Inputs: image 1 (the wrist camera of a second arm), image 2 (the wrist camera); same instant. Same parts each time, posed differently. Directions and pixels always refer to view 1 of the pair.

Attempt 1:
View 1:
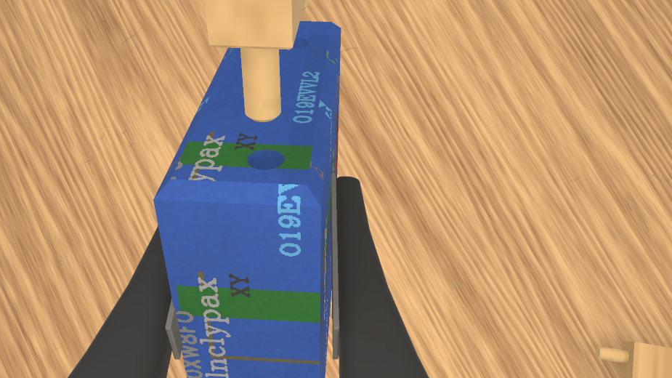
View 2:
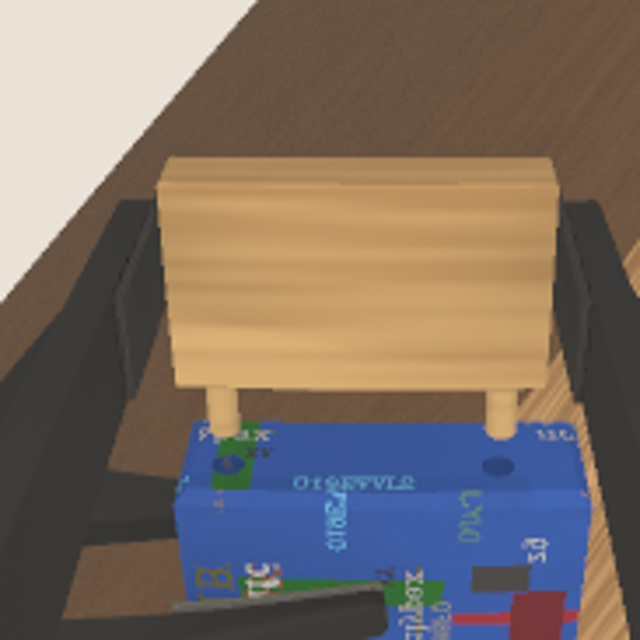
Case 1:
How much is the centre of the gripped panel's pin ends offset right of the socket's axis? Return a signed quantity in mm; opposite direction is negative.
0.0
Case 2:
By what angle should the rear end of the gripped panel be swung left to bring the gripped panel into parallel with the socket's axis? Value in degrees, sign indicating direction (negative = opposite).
0
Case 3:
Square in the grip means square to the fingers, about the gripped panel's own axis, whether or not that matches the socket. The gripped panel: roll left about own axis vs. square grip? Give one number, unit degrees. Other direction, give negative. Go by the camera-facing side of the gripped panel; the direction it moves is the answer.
0
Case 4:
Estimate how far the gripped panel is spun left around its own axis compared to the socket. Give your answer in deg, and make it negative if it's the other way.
0
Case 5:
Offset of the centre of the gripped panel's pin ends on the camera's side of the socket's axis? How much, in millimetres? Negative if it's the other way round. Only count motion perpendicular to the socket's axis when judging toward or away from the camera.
0.0
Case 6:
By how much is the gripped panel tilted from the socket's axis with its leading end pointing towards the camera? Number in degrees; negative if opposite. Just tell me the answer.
0
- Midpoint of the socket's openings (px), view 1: (283, 91)
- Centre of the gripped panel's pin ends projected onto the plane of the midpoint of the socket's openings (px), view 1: (283, 91)
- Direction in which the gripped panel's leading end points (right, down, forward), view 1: [-0.01, 0.81, 0.58]

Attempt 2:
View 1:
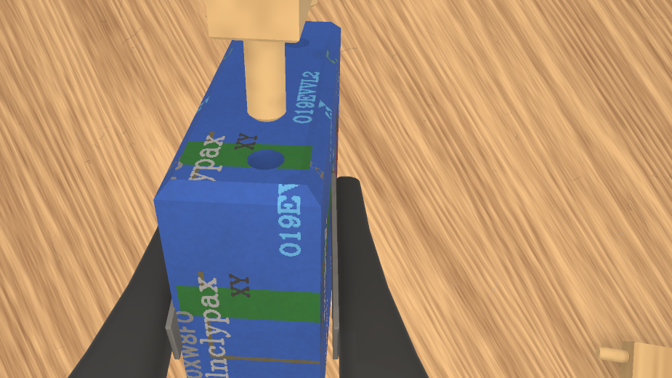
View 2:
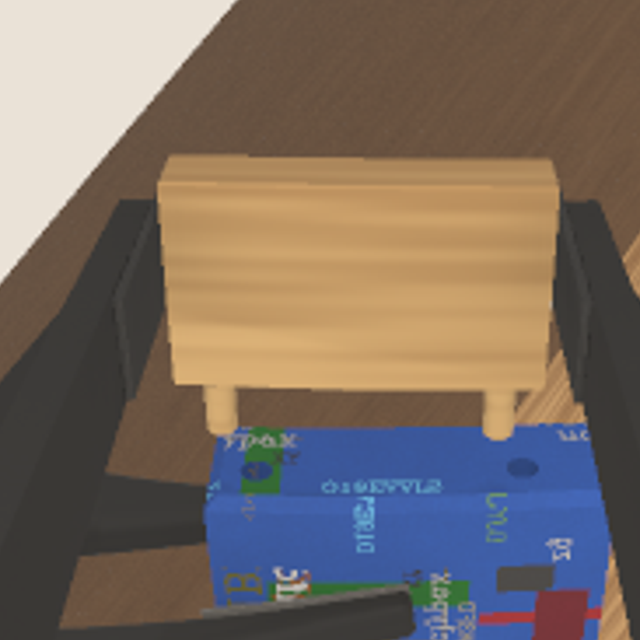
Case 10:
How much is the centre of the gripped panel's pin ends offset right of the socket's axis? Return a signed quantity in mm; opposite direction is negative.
1.1
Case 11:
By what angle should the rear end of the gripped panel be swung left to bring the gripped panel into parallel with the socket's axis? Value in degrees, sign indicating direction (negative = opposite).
0
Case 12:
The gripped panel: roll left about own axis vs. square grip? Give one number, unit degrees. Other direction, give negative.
0
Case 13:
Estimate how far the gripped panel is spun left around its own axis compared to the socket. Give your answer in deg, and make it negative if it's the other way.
1
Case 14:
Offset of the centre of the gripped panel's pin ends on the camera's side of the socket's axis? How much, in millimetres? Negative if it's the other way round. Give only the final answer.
4.7
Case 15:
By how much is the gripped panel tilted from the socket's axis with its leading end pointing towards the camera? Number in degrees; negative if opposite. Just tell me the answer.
1
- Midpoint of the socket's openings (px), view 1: (283, 91)
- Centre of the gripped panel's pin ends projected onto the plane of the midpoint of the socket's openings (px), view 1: (290, 104)
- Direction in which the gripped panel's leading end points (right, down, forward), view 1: [-0.02, 0.82, 0.57]

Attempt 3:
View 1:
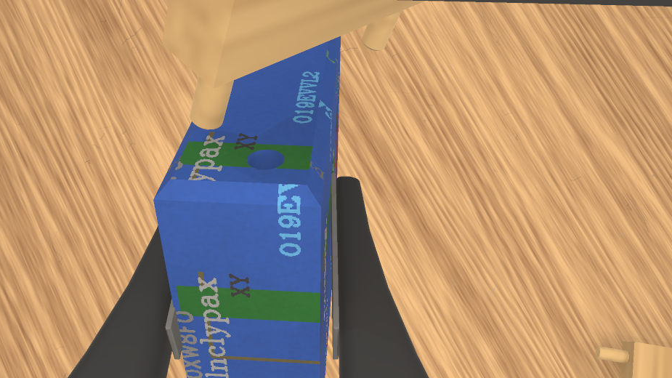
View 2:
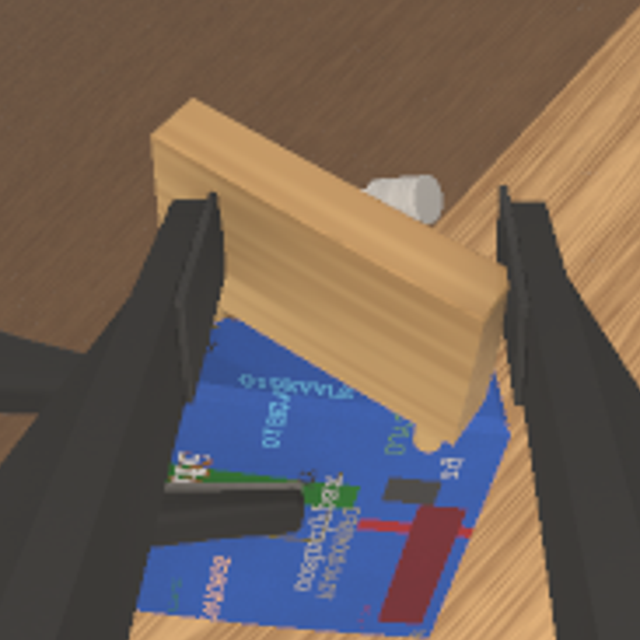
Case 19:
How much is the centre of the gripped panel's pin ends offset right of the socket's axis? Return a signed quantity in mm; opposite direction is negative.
2.8
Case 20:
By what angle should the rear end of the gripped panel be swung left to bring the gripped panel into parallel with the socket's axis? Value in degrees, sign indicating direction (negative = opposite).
17
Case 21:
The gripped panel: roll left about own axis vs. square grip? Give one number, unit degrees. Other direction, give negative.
32
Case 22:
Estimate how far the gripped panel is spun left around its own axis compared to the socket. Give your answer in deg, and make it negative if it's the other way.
35
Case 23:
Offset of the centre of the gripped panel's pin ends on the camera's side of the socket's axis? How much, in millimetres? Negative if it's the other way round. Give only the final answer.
-1.5
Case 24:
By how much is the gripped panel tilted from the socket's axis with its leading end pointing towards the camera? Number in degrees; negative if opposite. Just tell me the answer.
-12
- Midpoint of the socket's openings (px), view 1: (283, 91)
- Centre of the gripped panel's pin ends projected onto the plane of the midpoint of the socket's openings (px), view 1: (300, 87)
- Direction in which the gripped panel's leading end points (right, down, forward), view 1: [-0.31, 0.65, 0.69]

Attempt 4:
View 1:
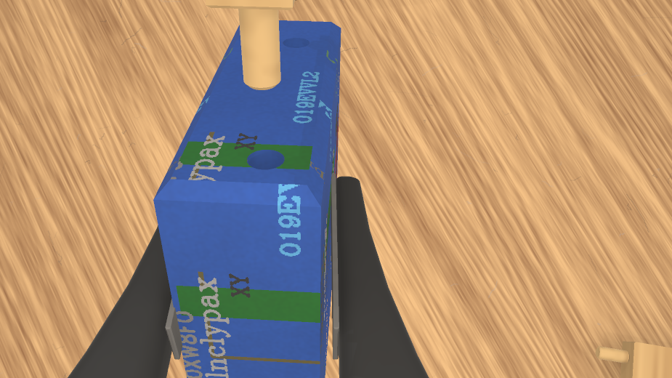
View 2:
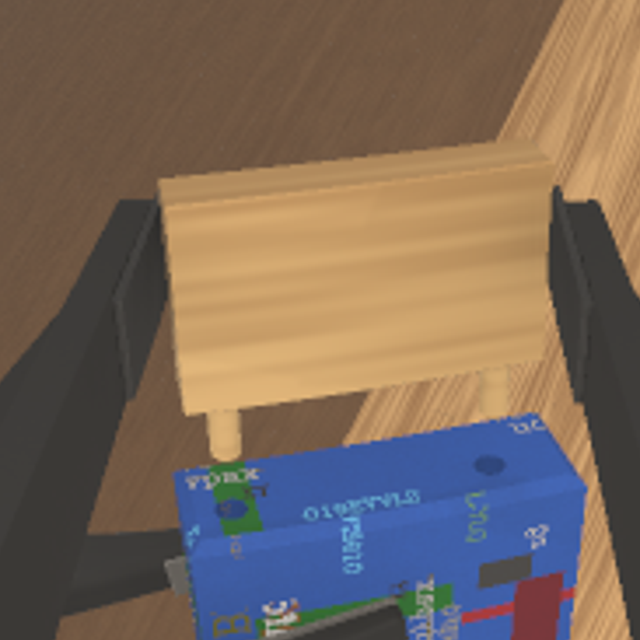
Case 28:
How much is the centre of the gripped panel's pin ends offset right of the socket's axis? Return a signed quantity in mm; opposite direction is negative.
0.1
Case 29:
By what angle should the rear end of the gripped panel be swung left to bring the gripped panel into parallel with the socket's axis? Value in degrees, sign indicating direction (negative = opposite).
0
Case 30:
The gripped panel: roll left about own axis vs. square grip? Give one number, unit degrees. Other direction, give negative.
-16
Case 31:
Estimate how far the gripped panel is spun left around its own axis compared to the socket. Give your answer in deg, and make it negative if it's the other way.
0
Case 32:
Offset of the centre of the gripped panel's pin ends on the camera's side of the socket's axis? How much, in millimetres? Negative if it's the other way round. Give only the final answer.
-0.1
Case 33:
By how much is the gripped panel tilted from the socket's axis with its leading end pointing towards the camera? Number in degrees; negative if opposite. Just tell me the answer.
0
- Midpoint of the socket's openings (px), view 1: (283, 91)
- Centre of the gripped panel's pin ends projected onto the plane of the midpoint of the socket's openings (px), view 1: (284, 90)
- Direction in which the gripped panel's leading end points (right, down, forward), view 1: [-0.01, 0.81, 0.58]
